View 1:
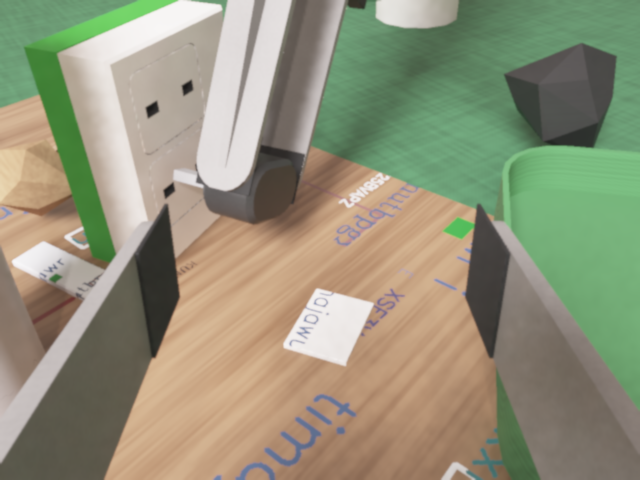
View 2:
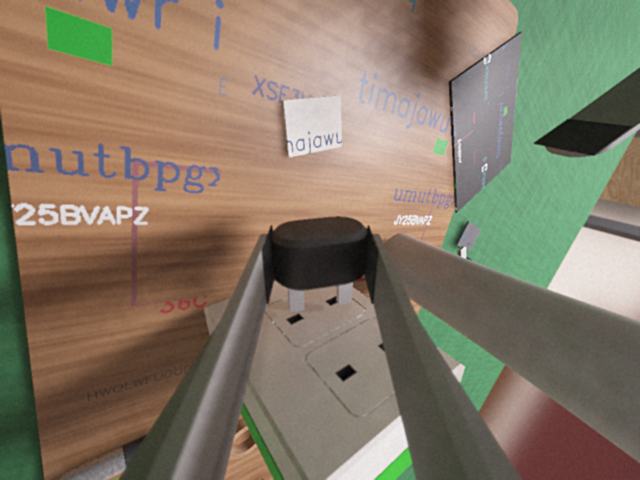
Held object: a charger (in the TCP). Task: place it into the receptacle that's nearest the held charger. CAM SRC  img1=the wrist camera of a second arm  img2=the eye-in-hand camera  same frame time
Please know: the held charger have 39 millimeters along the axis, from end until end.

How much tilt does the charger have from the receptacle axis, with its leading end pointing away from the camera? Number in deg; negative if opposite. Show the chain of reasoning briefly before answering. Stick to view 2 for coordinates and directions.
If it were straight, the charger would be seen about 51° from end-on
It's seen about 52° from end-on
Its tail end leans 52 - 51 = 1° further from the camera, so its leading end points nearer to the camera
Answer: -1
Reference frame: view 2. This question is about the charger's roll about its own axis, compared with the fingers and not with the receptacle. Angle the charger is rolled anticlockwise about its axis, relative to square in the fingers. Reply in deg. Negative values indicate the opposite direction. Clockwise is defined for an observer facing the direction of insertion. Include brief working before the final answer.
Across its leading end, its midline runs from (289, 310) to (350, 300)
Square in the fingers, that would run from (289, 305) to (352, 305)
So it's rolled about 13° anticlockwise
Answer: 13
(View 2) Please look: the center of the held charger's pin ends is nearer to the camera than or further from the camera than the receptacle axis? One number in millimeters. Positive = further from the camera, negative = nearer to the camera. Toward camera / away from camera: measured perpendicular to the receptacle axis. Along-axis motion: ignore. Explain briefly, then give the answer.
View 2: leading end at (320, 305), receptacle at (314, 309)
View 1: leading end at (194, 170), receptacle at (185, 177)
Let g be the gap along the axis, d the offset away from view 2's camera, and s the offset to the right in view 2
s ≈ 2.7 mm
In view 2 it looks 1.7 mm out along the axis: 0.77 g + 0.64 d - 0.01 s = 1.7
In view 1 it looks -3.6 mm across the axis (down is positive): 1.0 d + 0.04 s = -3.6
Solving: g = 5.3 mm, d = -3.7 mm
Answer: -3.7
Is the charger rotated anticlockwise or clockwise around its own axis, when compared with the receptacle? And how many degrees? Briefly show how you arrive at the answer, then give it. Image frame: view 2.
Across its leading end, its midline runs from (289, 310) to (350, 300)
Matched to the receptacle, that would run from (294, 318) to (344, 294)
So it's rolled about 23° clockwise
Answer: Clockwise, 23°
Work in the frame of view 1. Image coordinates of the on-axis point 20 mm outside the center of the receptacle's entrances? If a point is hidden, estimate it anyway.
(225, 187)
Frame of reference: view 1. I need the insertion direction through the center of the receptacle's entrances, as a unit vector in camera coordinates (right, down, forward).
[-0.91, -0.24, 0.35]
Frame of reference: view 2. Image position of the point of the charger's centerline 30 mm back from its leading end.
(319, 246)
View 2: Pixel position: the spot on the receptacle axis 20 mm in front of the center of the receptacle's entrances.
(314, 273)
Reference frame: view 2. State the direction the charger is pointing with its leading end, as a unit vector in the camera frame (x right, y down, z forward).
[0.01, 0.90, 0.43]
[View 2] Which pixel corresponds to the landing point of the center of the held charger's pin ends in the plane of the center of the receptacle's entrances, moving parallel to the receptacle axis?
(320, 314)
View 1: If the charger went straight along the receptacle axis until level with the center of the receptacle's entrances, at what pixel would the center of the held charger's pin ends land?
(183, 168)
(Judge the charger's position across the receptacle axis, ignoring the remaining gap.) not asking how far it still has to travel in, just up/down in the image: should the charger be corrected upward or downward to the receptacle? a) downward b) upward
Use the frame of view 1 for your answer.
a
